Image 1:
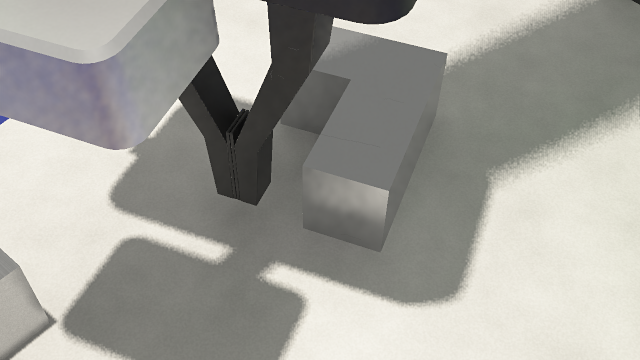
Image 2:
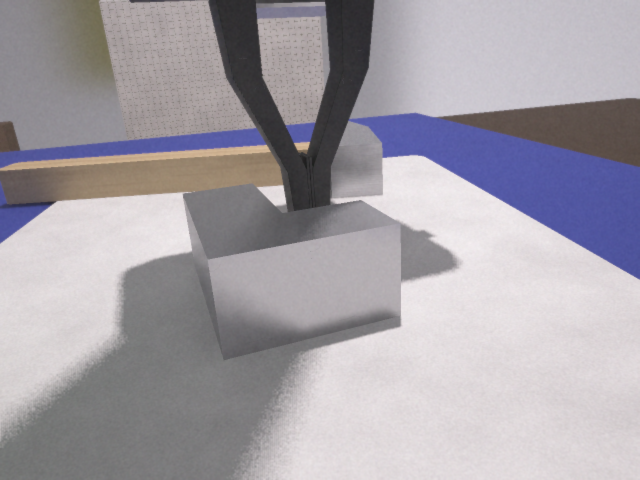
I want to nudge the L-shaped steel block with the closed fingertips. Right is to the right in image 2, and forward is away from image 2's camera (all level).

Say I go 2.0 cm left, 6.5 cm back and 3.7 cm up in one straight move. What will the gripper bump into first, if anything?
The L-shaped steel block
